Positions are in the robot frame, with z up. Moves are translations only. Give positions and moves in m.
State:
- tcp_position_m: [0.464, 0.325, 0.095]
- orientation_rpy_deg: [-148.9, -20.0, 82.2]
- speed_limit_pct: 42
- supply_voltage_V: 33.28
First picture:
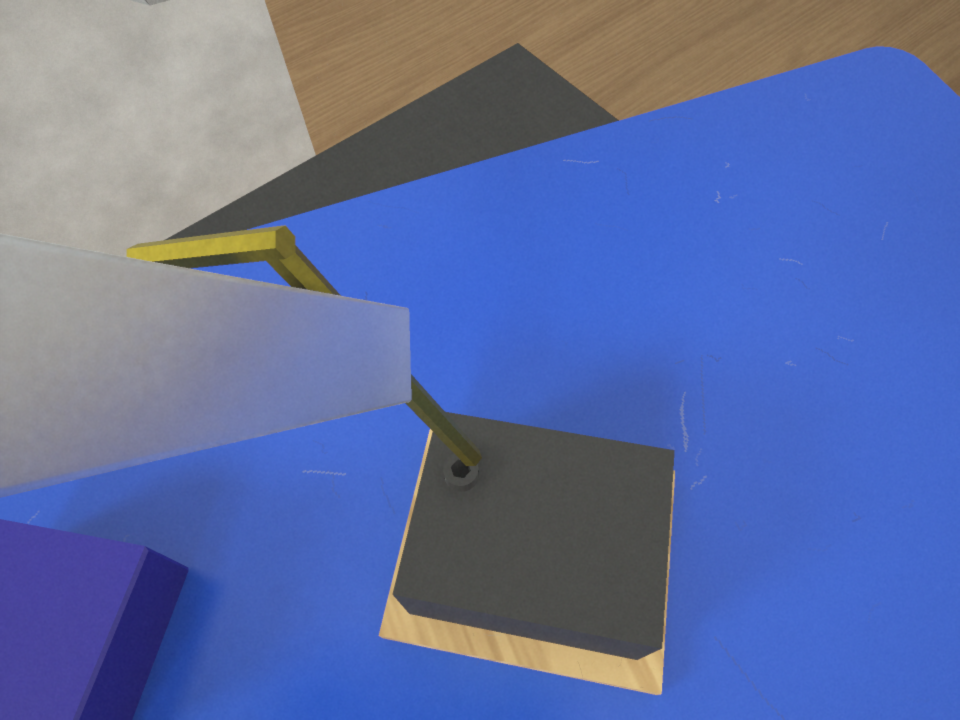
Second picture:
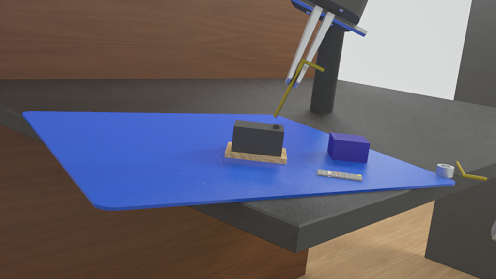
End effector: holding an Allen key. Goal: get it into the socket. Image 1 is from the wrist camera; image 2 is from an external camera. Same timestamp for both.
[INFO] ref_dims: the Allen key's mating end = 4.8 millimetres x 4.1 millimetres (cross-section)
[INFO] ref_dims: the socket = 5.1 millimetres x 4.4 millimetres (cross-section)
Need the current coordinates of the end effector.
[0.464, 0.325, 0.095]
